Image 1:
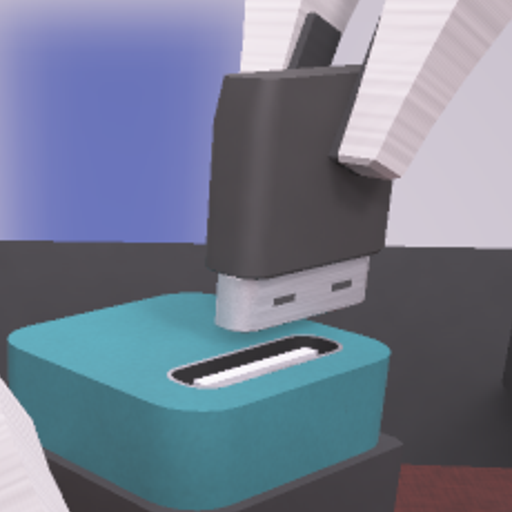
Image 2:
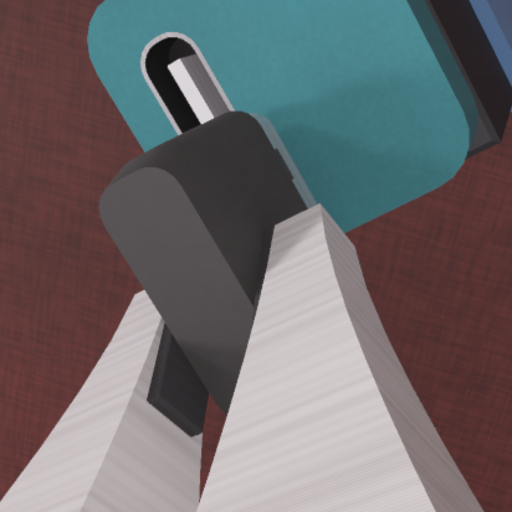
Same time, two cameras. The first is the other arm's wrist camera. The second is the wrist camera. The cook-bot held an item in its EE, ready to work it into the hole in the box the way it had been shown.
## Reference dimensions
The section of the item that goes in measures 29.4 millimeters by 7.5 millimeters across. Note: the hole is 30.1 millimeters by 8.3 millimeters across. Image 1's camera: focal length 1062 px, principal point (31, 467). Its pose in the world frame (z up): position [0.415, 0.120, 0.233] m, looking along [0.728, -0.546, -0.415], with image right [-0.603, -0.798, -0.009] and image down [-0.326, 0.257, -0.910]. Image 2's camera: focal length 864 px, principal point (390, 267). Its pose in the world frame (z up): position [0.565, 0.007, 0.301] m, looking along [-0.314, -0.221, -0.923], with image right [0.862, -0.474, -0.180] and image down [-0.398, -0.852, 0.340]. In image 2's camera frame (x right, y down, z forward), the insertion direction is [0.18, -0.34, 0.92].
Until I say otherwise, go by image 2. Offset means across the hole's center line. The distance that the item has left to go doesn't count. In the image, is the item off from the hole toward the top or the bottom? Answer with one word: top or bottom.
bottom

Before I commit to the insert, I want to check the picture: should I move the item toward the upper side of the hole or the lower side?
Move it toward the upper side in the picture.

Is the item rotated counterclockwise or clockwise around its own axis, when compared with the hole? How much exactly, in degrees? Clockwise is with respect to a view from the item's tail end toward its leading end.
0 degrees

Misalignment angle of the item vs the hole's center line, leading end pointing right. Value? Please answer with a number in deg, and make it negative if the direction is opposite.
0

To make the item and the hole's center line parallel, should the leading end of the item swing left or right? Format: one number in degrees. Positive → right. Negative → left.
0

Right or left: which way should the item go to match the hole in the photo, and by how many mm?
Left, 12.3 mm

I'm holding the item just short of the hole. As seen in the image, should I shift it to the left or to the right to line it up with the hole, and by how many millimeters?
To the left, 12.3 mm
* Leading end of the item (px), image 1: (291, 311)
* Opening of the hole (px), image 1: (257, 360)
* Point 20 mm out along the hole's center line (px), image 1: (269, 219)
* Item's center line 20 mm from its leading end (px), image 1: (304, 178)
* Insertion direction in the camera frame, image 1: [0.01, 0.91, 0.41]
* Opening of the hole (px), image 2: (214, 136)
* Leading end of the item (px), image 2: (292, 209)
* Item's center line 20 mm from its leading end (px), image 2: (245, 254)
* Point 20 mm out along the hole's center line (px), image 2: (154, 168)
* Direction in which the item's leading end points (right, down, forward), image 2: [0.18, -0.34, 0.92]
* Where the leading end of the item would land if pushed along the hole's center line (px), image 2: (298, 203)
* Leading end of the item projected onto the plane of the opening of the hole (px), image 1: (289, 331)

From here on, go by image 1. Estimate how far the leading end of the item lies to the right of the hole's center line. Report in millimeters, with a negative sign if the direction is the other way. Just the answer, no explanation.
4.2

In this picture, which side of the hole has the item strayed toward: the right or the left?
It has strayed toward the right.

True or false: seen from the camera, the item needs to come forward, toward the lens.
True
